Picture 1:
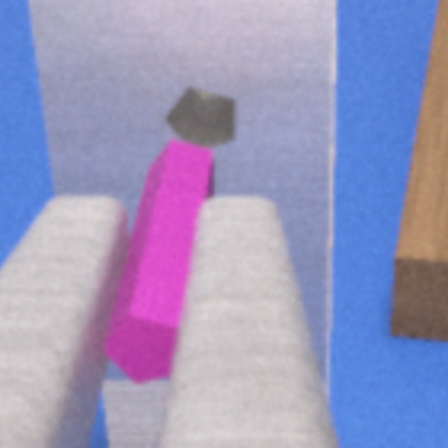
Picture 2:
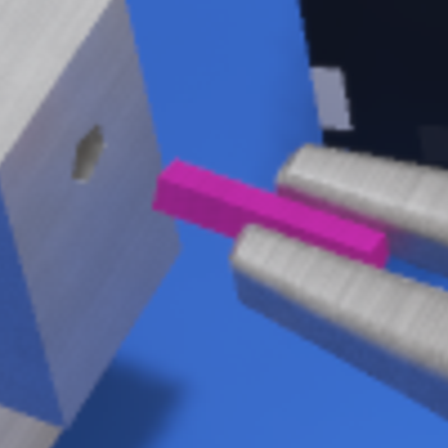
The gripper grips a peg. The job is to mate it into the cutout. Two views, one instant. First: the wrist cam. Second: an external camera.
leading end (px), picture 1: (184, 169)
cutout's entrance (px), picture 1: (203, 119)
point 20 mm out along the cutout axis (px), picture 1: (184, 220)
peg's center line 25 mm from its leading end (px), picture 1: (152, 326)
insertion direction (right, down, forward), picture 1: [0.00, -0.53, 0.85]
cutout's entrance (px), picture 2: (88, 154)
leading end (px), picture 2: (166, 187)
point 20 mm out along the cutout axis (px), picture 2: (236, 207)
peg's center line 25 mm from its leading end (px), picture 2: (353, 254)
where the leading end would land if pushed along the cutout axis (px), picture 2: (84, 157)
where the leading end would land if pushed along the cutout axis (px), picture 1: (195, 117)
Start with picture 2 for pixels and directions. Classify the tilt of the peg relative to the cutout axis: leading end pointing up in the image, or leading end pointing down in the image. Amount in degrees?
0 degrees
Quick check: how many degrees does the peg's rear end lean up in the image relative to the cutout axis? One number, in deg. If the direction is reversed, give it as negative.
0
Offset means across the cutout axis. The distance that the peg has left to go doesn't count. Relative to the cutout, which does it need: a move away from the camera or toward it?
away
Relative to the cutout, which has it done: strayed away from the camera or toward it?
toward
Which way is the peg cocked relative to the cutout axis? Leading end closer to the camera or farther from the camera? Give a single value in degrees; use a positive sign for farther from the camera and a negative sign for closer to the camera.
0
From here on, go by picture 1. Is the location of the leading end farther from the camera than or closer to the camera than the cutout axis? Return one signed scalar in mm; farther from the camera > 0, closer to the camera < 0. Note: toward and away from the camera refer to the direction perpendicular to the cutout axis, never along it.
-0.1
